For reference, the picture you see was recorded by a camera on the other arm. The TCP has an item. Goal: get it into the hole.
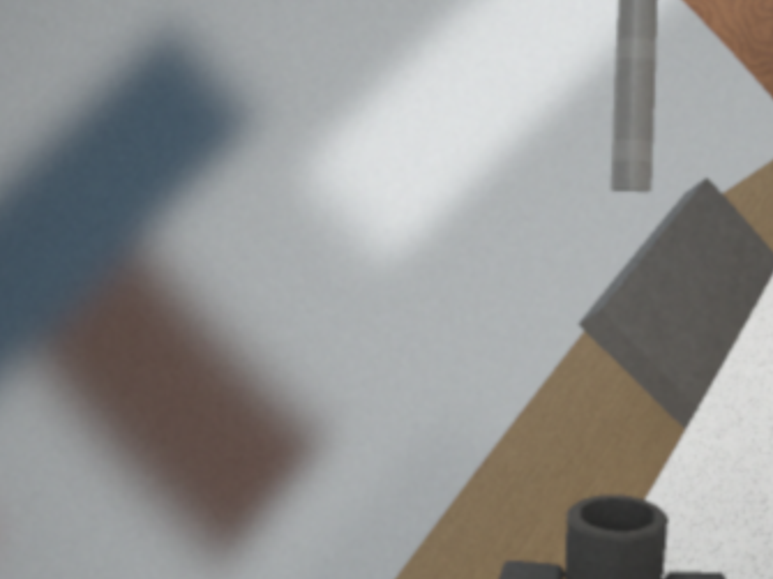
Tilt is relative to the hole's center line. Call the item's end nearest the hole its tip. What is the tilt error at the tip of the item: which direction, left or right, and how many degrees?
Right, 2°

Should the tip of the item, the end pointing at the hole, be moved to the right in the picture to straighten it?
No

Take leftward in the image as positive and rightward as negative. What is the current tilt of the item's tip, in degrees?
-2°

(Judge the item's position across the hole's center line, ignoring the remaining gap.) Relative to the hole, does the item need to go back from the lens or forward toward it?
Back from the lens, 2 mm.

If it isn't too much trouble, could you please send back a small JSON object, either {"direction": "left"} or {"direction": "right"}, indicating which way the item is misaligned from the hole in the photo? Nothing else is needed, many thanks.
{"direction": "left"}

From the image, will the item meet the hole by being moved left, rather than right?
No

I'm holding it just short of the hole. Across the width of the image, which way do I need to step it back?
To the right.
